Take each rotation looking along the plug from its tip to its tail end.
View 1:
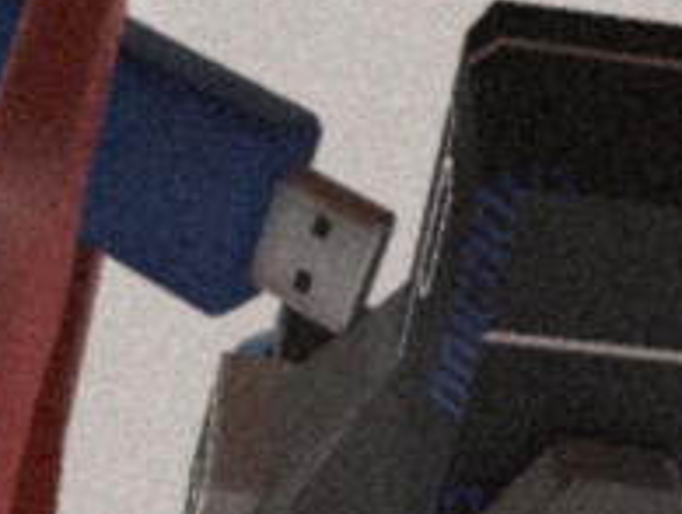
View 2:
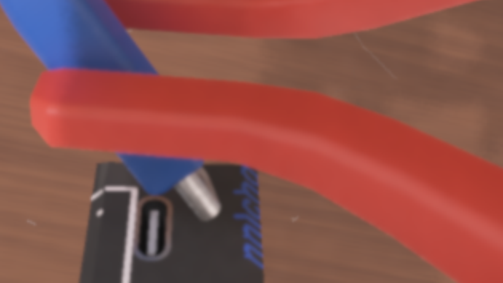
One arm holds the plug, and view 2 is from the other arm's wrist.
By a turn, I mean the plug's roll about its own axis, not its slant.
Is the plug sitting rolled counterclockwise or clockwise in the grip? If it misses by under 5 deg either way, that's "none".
clockwise
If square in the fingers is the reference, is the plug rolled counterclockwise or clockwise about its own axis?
clockwise
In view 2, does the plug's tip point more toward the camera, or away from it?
away
